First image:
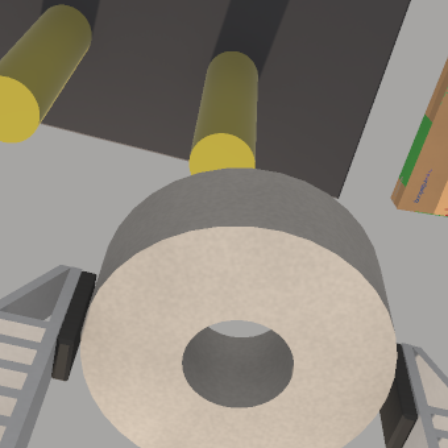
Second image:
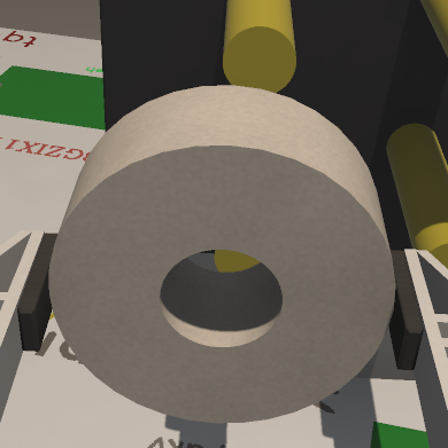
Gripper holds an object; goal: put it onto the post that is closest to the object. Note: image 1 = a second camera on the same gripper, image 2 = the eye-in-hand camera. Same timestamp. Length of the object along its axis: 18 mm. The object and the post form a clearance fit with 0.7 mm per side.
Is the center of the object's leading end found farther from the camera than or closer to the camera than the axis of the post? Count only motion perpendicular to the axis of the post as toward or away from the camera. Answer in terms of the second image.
farther
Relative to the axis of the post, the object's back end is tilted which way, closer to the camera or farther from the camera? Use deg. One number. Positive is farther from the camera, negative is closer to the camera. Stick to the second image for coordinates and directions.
0
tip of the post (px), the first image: (222, 165)
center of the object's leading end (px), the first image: (241, 297)
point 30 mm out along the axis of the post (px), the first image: (214, 229)
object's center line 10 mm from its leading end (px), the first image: (239, 334)
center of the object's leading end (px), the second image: (225, 228)
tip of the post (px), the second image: (259, 62)
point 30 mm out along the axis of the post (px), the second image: (260, 130)
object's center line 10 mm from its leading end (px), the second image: (223, 266)
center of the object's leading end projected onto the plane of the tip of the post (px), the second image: (232, 76)
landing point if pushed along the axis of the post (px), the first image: (248, 157)
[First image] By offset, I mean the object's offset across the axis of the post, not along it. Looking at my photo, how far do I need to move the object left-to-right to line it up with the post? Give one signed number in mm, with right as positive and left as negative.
-5.6 mm
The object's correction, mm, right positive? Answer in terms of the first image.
-5.6 mm
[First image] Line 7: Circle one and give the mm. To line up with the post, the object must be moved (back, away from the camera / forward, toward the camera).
Back, away from the camera, 2.3 mm
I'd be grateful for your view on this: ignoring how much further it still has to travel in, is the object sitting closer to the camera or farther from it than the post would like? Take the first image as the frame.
closer
